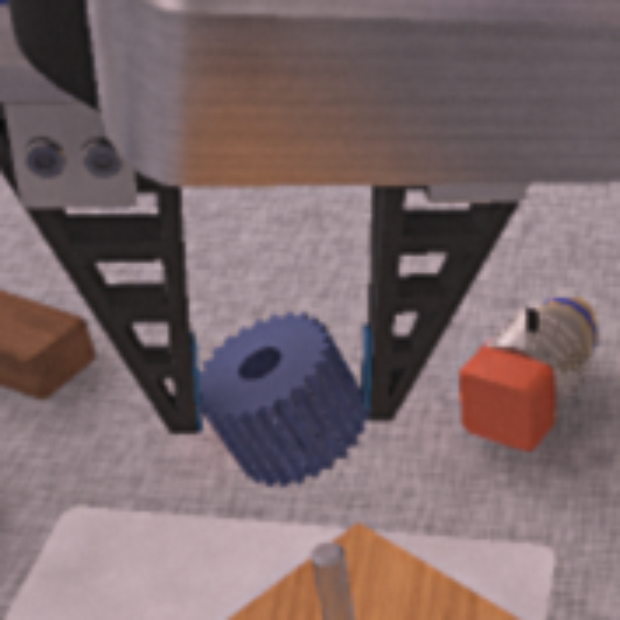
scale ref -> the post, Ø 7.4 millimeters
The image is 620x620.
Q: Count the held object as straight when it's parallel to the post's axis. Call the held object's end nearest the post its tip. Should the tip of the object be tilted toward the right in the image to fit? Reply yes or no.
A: no

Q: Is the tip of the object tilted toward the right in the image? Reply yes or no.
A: yes

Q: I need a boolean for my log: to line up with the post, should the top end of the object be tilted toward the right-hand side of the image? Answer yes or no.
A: yes

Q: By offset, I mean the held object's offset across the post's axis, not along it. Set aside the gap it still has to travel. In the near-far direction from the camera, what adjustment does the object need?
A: Move it farther from the camera.

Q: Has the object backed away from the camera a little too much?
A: No

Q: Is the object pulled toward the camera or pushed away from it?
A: pulled
